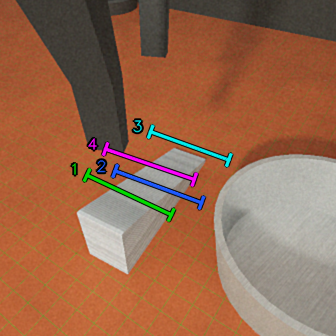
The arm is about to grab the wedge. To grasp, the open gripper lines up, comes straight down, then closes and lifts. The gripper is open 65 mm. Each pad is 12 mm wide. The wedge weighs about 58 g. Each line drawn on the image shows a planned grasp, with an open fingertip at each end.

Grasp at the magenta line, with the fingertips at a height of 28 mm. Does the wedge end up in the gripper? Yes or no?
No
